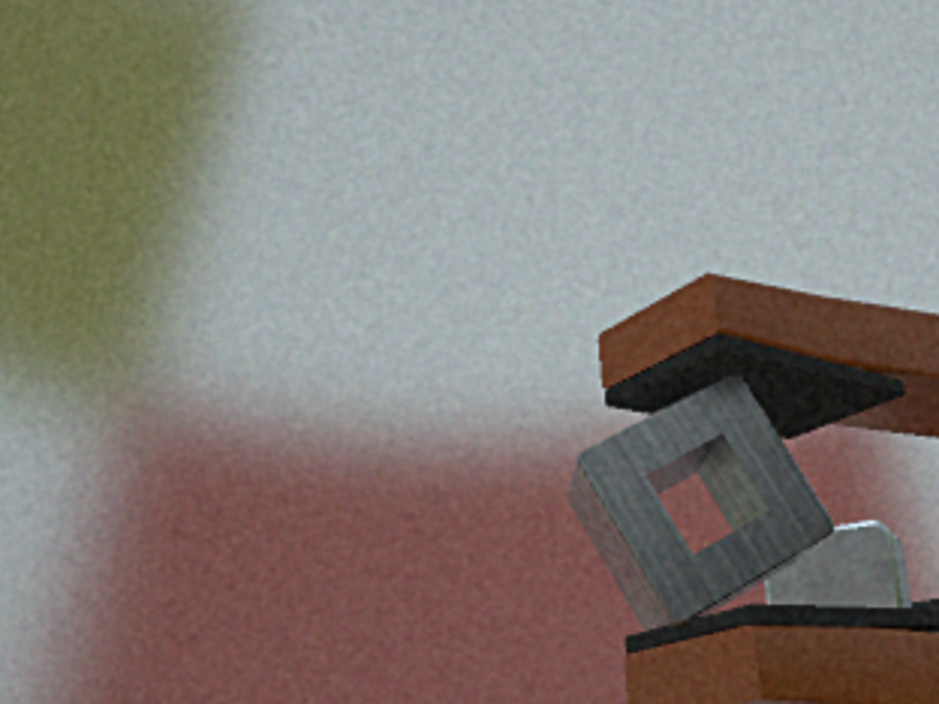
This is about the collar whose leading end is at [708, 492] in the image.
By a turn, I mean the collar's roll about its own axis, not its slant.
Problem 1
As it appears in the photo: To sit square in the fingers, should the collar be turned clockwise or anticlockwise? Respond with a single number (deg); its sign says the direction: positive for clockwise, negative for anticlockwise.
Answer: +26

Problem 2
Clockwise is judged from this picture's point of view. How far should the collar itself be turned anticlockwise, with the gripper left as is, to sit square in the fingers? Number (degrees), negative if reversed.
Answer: -26
